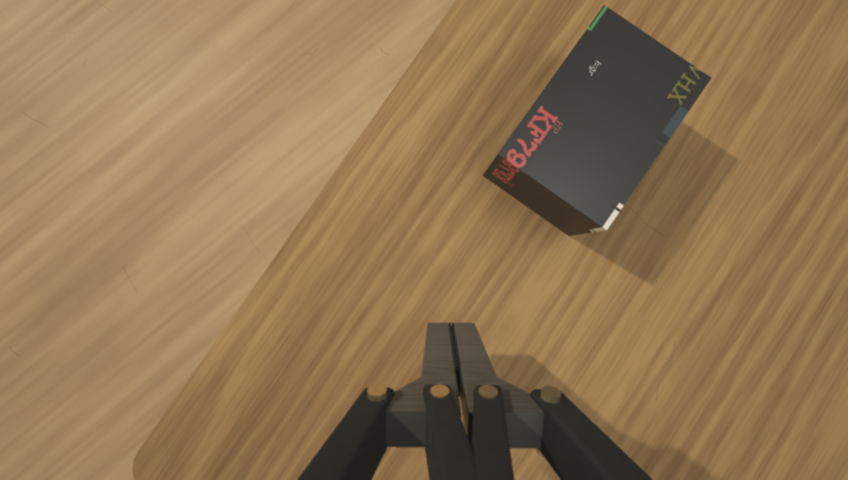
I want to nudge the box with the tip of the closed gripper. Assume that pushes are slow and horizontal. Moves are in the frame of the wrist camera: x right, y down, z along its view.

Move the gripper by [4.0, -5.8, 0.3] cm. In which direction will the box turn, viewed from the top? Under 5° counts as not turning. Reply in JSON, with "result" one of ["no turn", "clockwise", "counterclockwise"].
{"result": "no turn"}

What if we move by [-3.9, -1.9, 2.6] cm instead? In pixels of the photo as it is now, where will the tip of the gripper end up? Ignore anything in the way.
[355, 274]

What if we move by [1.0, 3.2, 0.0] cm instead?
[479, 425]
